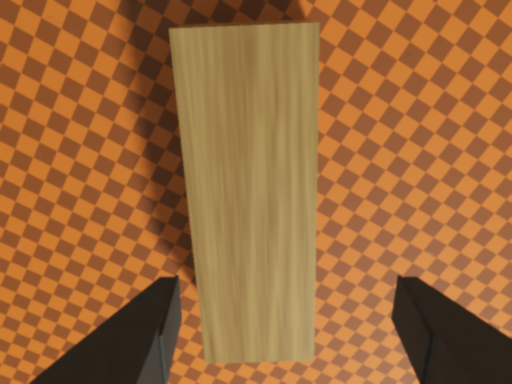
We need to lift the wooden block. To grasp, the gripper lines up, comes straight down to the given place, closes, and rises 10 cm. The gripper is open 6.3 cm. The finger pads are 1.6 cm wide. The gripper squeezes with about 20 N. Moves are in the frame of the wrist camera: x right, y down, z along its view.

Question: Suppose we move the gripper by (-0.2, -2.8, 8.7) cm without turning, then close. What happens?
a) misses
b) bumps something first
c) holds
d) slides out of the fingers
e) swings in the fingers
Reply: b

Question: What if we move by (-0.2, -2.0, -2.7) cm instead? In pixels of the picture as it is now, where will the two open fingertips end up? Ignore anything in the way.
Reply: (152, 240) and (420, 241)
